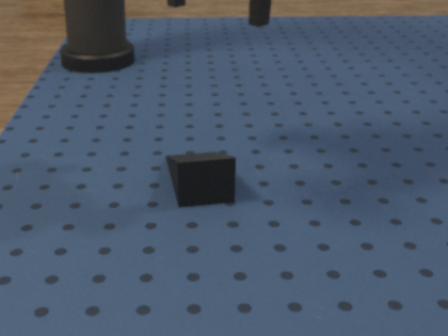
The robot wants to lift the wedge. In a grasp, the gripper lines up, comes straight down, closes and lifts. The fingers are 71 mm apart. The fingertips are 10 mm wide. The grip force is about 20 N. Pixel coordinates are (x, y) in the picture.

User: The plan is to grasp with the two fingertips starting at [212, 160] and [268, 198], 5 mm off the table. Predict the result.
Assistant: A finger hits the wedge on the way in.
